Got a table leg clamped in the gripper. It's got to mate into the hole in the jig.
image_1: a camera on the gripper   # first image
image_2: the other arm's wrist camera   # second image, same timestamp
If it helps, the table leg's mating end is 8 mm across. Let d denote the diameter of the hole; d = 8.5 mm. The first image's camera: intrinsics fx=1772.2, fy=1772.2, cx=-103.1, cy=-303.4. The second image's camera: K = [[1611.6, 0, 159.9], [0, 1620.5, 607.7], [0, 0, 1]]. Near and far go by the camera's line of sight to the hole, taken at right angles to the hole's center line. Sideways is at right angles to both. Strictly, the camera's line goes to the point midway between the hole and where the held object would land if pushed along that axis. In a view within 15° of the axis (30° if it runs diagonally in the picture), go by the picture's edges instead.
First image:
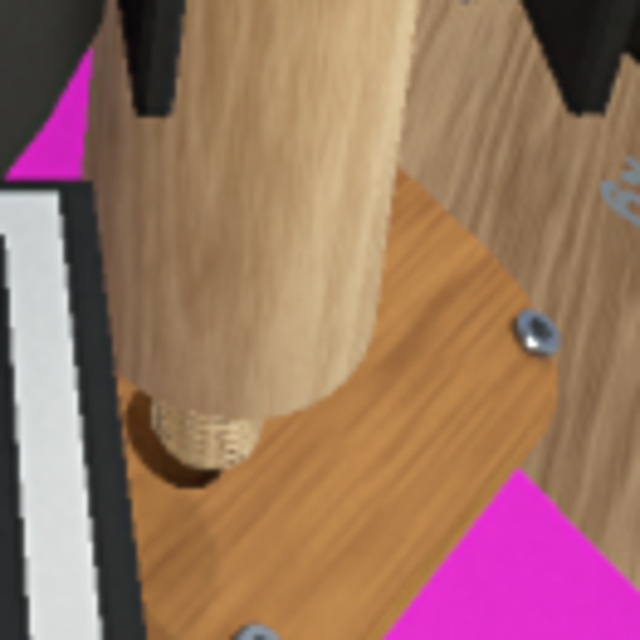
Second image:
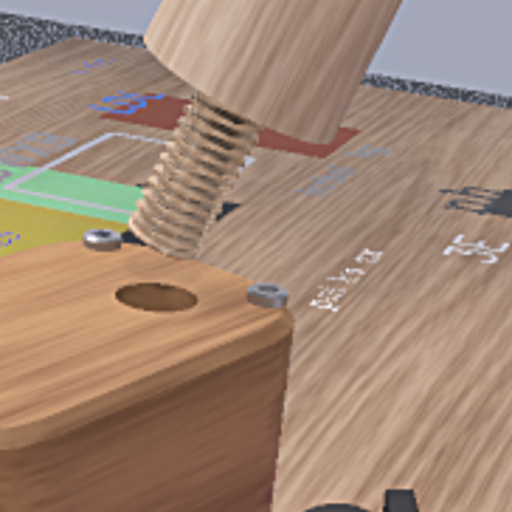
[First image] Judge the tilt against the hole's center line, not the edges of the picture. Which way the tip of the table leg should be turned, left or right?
It should be turned to the left.

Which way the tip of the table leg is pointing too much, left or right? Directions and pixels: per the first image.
It points too much to the right.

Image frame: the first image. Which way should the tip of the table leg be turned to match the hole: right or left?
Left

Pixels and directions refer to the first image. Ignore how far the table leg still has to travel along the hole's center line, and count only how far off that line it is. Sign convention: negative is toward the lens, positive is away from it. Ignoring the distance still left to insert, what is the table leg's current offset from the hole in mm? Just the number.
-1.5

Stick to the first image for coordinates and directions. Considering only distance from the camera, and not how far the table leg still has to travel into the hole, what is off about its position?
It is too close to the camera
